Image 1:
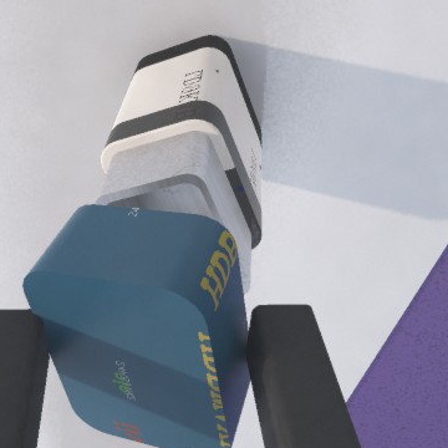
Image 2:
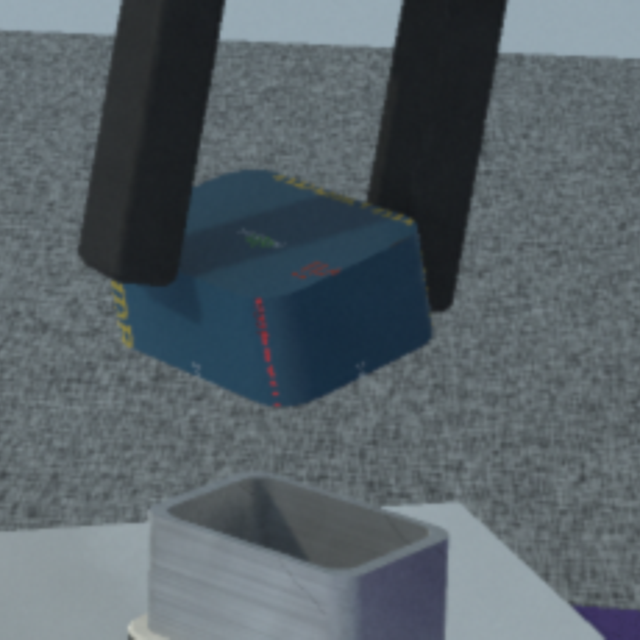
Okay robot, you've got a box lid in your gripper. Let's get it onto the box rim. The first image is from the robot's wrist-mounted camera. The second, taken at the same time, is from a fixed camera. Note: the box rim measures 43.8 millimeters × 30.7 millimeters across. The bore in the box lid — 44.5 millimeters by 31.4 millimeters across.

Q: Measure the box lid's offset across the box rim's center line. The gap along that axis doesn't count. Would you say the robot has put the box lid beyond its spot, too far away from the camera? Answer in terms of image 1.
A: No

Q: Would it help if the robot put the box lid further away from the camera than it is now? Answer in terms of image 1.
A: Yes

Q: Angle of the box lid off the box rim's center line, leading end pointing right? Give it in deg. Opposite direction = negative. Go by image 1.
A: 13

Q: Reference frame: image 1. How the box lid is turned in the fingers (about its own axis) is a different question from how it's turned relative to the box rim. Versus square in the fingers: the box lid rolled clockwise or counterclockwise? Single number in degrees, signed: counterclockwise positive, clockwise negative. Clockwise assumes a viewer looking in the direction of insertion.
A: 12

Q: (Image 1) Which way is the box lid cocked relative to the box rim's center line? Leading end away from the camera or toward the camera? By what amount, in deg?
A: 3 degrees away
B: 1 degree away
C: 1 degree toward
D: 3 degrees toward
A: D

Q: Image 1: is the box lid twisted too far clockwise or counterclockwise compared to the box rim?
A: clockwise

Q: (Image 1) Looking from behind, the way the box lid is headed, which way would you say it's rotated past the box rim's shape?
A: Clockwise.
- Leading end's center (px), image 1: (165, 297)
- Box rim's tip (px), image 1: (174, 247)
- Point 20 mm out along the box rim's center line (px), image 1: (164, 304)
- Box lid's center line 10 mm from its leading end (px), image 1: (148, 333)
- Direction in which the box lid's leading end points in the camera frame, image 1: [0.35, -0.55, 0.76]
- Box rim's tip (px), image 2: (297, 521)
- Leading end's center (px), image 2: (274, 336)
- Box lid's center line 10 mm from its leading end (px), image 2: (265, 282)
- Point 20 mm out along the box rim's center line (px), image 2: (301, 406)
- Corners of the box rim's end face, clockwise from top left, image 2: (138, 510), (252, 467), (460, 533), (347, 581)
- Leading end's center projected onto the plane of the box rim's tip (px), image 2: (270, 497)
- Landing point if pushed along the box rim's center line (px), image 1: (179, 214)
